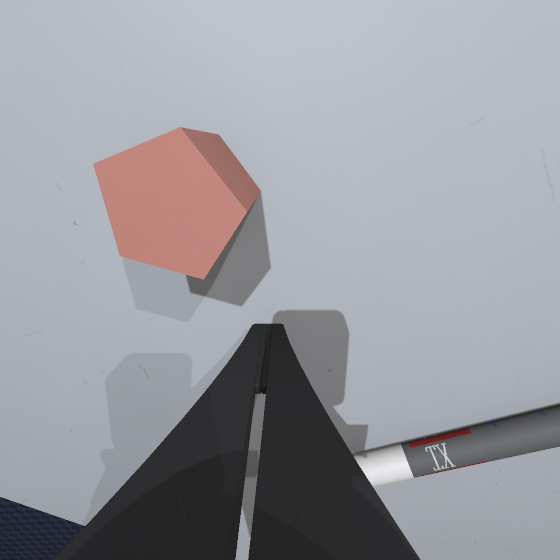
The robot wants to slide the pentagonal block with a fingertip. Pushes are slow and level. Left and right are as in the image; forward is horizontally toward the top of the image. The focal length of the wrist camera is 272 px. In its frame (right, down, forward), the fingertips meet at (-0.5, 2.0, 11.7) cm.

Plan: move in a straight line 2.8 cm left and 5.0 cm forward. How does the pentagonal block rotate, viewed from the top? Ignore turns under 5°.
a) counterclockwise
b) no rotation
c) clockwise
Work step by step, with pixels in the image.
The push goes from (268, 326) to (186, 208).
In the image, it goes mostly up.
The center of mass is at (192, 199). Projected to the push's height, it's at (205, 193).
The push's line passes left of the center of mass.
Pushing up, left of the center of mass, turns it clockwise.
Answer: c
